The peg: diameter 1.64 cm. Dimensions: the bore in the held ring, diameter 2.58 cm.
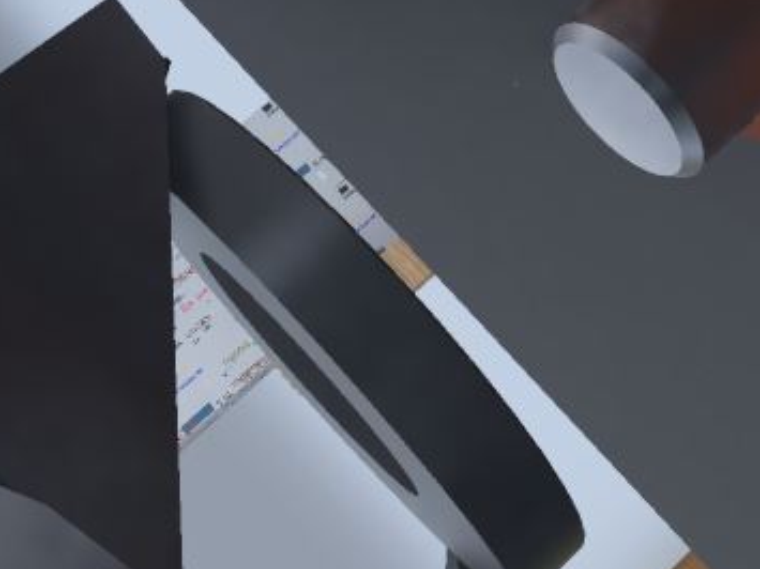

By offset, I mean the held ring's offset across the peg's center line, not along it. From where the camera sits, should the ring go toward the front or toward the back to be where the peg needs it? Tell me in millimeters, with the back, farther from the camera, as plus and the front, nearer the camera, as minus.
-2.3 mm

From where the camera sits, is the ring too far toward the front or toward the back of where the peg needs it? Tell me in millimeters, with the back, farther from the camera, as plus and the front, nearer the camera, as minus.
+2.3 mm

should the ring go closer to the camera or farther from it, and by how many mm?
closer to the camera, 2.3 mm

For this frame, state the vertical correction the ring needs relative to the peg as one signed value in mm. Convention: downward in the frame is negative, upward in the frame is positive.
-1.0 mm

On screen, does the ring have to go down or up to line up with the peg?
Down

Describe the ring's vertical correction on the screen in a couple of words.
Move it down
